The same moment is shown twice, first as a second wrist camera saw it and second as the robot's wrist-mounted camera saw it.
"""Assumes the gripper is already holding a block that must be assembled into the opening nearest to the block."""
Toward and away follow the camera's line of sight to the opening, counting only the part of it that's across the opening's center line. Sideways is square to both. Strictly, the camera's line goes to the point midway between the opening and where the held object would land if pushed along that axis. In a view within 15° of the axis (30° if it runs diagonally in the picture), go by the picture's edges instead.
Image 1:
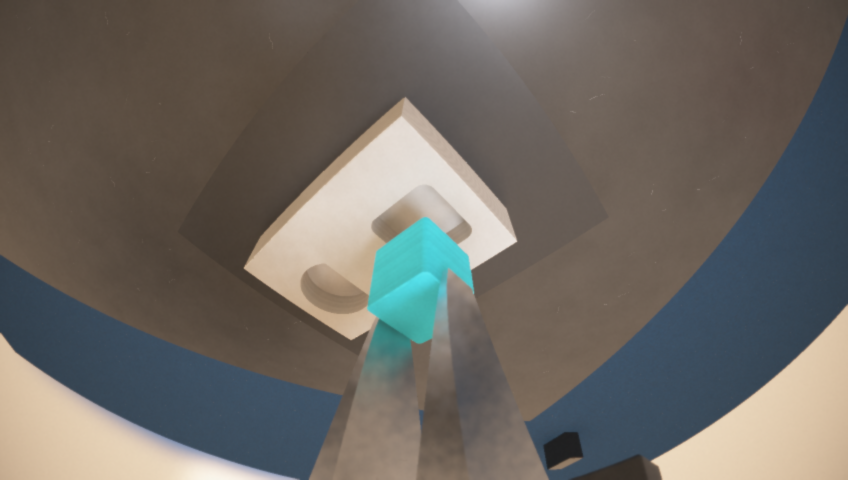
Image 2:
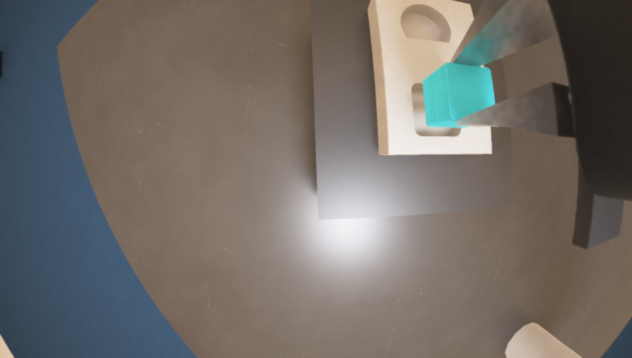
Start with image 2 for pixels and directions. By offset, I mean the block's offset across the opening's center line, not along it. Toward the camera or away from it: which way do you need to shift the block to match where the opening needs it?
Away
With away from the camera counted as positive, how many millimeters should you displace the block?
1.1 mm
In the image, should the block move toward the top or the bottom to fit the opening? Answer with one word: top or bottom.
bottom
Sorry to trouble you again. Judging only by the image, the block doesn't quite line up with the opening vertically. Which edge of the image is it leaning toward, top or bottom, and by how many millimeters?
Top, 1.3 mm
